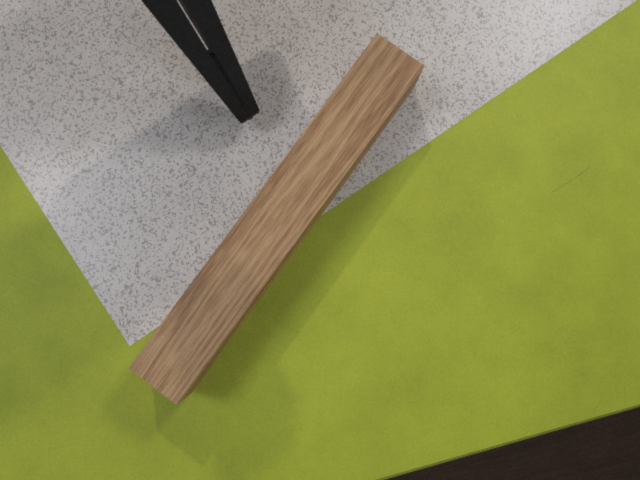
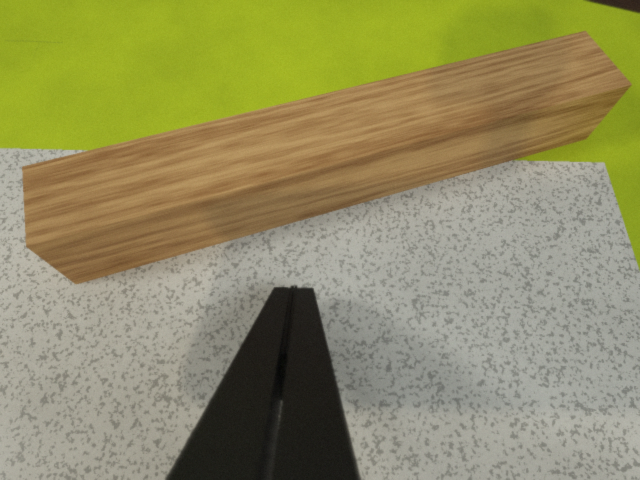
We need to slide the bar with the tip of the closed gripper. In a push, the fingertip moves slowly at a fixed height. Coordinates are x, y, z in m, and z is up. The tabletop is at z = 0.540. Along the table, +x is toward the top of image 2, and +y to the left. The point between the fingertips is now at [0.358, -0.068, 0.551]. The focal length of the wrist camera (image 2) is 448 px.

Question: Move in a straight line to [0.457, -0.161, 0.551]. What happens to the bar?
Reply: It slides, and turns counterclockwise by about 15° (seen from above).
